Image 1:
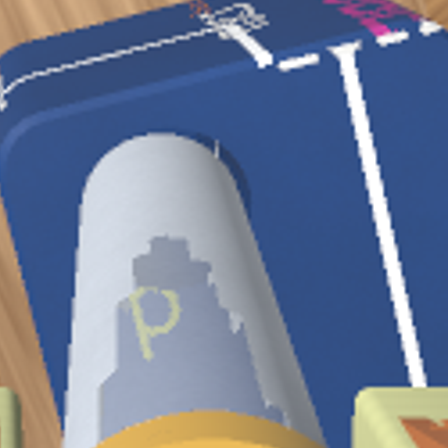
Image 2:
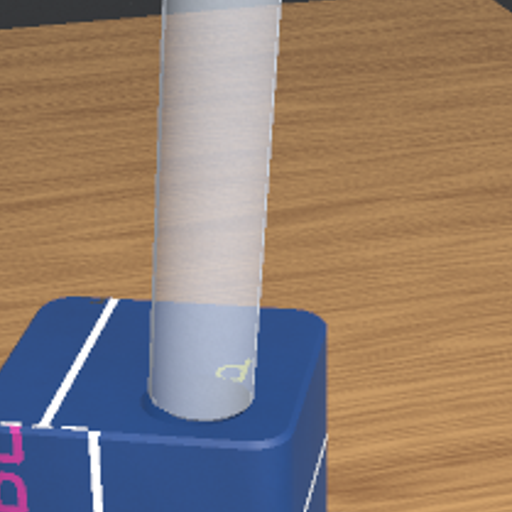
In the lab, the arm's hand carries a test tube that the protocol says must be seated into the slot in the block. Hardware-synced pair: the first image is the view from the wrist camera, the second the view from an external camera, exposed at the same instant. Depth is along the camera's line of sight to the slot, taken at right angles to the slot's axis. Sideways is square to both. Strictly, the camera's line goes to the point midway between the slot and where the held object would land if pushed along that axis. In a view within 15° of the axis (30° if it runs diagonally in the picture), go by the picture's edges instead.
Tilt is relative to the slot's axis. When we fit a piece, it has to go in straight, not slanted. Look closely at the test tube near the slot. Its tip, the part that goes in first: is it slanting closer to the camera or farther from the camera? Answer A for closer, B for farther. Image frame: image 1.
B
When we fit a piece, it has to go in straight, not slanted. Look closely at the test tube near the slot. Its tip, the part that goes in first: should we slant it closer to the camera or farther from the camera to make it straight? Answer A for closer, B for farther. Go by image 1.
A
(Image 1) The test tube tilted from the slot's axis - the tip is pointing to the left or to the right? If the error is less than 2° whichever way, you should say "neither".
right
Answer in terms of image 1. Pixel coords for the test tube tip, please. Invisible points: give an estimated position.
[160, 210]
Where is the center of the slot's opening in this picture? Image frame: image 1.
[168, 209]
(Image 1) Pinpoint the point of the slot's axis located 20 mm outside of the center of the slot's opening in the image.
[189, 252]
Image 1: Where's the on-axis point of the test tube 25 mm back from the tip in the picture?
[166, 259]
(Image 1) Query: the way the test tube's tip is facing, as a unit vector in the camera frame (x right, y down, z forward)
[0.08, -0.13, 0.99]
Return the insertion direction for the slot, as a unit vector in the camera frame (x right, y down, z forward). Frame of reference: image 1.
[-0.02, -0.16, 0.99]
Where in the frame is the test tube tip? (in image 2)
[200, 396]
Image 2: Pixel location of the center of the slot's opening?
[196, 399]
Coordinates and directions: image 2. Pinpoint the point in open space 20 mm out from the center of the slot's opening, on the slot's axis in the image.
[192, 310]
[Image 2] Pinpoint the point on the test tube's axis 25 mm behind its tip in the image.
[206, 287]
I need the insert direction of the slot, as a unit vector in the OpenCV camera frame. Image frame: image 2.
[0.00, 0.87, 0.49]
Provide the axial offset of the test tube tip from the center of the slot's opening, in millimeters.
1.1
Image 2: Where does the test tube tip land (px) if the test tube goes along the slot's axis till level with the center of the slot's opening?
[200, 401]
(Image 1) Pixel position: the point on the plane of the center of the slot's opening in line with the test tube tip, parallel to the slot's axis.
[159, 208]
